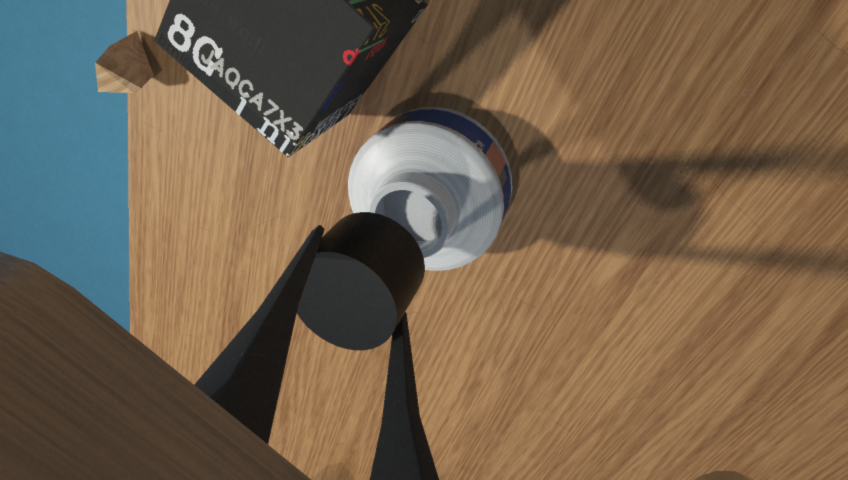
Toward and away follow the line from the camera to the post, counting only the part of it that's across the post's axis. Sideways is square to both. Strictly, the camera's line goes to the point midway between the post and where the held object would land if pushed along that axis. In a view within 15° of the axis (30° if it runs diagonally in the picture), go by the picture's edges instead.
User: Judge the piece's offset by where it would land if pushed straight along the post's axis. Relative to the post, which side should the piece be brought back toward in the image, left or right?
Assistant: Right

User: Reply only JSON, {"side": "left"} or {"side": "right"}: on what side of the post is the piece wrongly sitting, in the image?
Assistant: {"side": "left"}

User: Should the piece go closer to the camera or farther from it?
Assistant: Closer

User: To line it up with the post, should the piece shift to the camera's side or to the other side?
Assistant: the camera's side

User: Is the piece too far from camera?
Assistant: Yes
